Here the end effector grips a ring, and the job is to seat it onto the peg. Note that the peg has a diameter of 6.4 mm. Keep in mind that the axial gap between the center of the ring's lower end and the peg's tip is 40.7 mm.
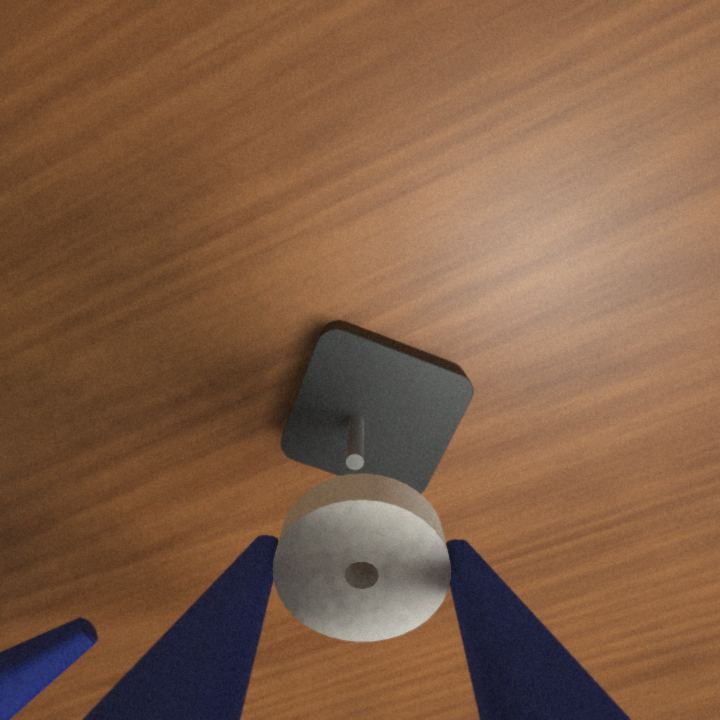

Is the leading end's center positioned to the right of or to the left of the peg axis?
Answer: Right
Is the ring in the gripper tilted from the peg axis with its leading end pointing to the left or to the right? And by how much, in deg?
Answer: 0 degrees
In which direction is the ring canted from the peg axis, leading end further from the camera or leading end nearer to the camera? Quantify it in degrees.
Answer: 0 degrees
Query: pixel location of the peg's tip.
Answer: (354, 462)
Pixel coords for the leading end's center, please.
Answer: (362, 543)
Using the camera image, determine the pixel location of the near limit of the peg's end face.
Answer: (355, 454)
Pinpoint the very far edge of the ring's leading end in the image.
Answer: (360, 605)
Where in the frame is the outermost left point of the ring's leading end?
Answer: (281, 540)
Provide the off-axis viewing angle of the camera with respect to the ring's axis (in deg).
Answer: 41 degrees
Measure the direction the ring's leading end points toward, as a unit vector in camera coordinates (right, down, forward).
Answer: [0.01, -0.32, 0.95]
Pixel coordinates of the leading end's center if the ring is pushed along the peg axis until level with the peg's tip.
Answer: (363, 460)
